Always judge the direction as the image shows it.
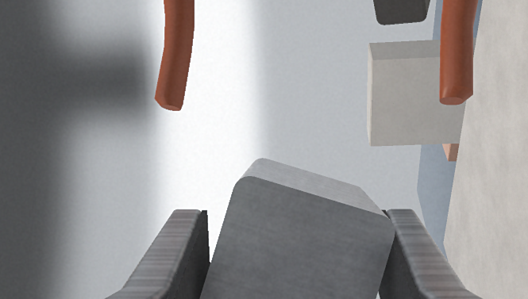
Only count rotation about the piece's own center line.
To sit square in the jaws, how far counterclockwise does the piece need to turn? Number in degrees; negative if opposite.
17
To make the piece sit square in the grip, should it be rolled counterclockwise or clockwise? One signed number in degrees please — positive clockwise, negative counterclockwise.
-17
